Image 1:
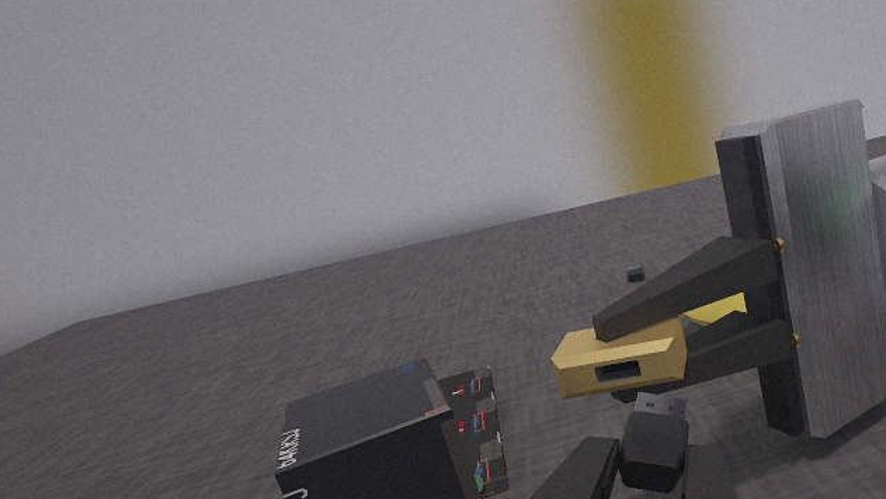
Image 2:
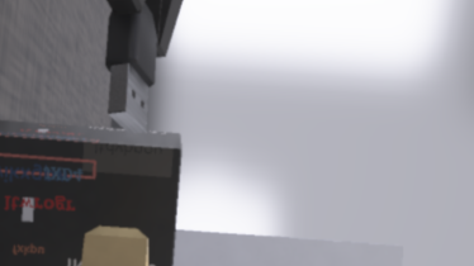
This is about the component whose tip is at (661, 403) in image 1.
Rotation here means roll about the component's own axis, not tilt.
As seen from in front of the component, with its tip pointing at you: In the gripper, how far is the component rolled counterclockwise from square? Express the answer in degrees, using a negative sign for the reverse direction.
6
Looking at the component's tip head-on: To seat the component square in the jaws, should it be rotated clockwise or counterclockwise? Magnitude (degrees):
clockwise, 6 degrees
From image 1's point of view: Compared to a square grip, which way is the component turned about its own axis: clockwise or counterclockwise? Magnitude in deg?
clockwise, 6 degrees
